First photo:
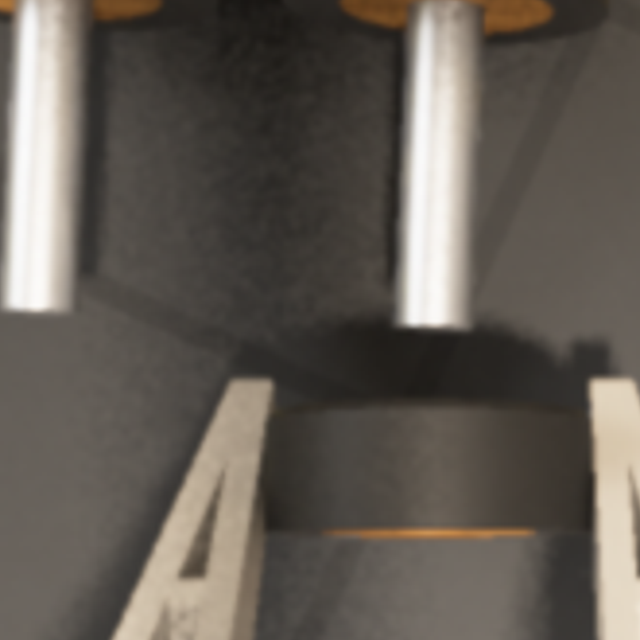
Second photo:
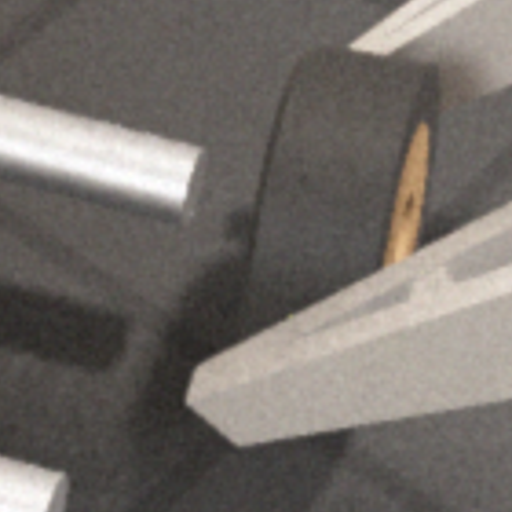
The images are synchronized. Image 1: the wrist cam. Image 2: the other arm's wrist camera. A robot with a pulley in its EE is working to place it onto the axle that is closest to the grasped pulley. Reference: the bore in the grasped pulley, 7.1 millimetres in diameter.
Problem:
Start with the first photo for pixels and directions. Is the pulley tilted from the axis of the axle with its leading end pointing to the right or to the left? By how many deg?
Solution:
2° left
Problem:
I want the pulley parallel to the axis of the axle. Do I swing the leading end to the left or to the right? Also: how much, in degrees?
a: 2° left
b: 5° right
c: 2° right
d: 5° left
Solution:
c
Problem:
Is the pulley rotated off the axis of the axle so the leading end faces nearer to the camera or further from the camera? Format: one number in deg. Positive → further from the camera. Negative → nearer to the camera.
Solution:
3
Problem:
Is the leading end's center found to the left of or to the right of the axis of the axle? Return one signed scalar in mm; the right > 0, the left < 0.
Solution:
0
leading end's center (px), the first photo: (429, 413)
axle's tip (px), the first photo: (433, 326)
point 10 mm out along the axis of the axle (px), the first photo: (428, 441)
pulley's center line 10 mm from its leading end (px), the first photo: (429, 529)
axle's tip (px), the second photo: (193, 188)
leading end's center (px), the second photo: (281, 211)
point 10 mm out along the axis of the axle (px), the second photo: (309, 218)
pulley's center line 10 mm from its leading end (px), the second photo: (399, 233)
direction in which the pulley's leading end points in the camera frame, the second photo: [-0.96, -0.17, 0.22]
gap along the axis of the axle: 8 mm
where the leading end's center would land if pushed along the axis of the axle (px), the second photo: (193, 188)
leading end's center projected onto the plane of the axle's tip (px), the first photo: (433, 326)
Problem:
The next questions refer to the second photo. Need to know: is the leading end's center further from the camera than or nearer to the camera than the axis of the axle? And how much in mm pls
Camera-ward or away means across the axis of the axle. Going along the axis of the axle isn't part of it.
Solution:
0 mm
